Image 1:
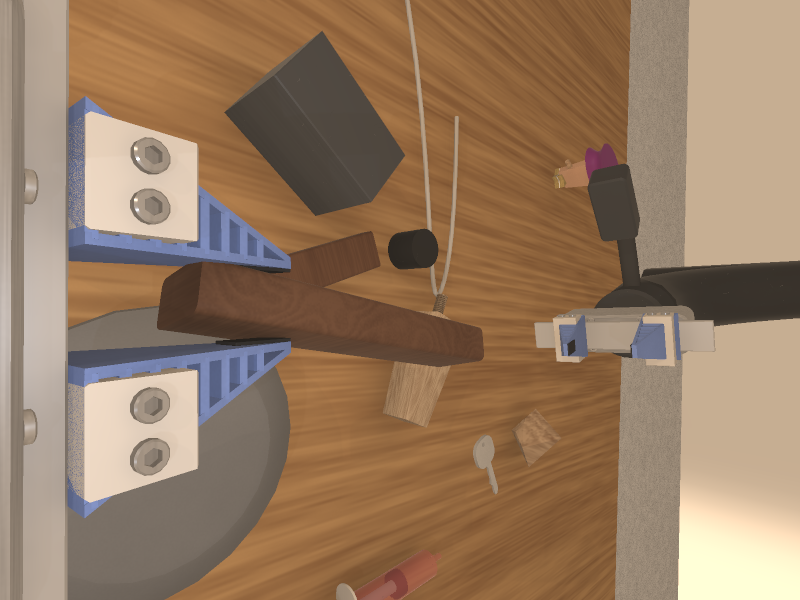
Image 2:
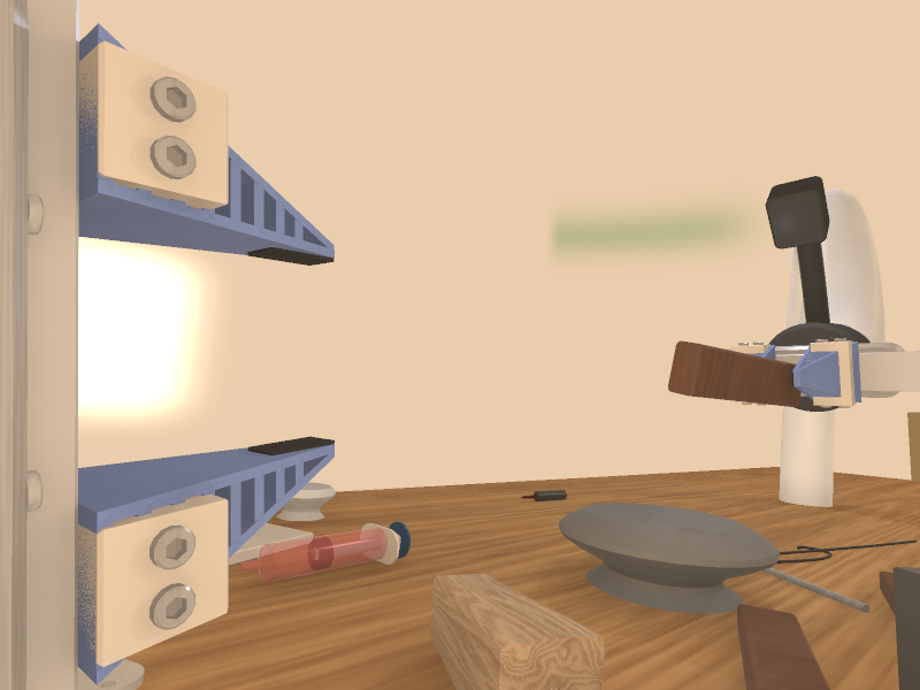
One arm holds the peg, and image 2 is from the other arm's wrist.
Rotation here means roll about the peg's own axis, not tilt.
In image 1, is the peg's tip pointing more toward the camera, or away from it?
away
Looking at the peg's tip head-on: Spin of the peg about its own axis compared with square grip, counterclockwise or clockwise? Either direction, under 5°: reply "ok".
clockwise
